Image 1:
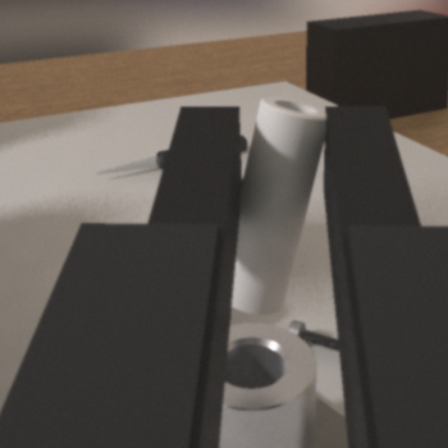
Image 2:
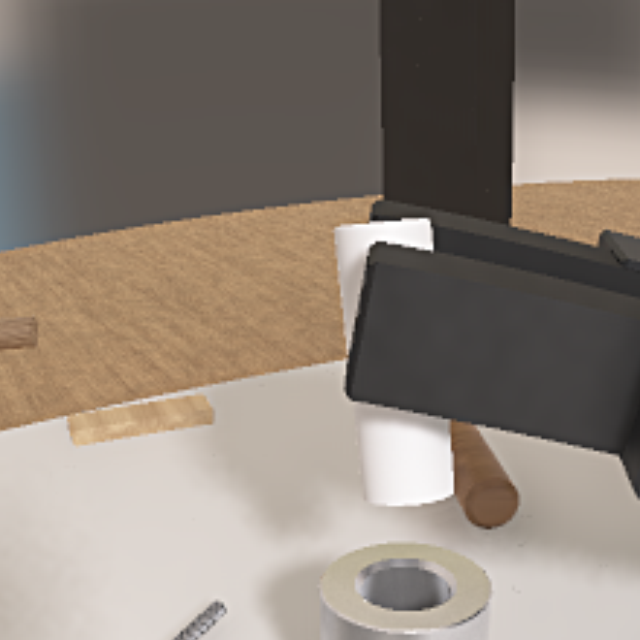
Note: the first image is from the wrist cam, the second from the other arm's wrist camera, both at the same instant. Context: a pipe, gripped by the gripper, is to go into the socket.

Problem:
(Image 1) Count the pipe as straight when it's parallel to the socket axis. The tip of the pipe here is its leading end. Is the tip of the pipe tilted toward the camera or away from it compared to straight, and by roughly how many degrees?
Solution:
Toward the camera, 5°
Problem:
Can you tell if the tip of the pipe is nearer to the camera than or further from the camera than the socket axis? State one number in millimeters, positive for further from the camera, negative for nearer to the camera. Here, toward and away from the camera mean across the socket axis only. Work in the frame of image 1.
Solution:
-0.1
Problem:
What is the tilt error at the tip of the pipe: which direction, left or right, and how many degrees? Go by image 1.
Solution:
Left, 13°
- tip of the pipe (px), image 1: (250, 296)
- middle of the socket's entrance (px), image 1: (251, 361)
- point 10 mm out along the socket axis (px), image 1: (251, 327)
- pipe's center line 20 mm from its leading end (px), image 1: (268, 220)
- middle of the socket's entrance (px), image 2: (406, 583)
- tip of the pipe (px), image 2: (408, 493)
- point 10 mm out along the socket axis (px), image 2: (407, 537)
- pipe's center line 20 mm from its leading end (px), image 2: (398, 383)
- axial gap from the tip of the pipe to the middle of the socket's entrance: 18.9 mm
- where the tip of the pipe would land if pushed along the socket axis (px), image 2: (406, 583)
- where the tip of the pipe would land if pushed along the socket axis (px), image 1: (251, 361)
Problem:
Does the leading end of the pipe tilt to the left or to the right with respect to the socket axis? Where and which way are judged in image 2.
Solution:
right
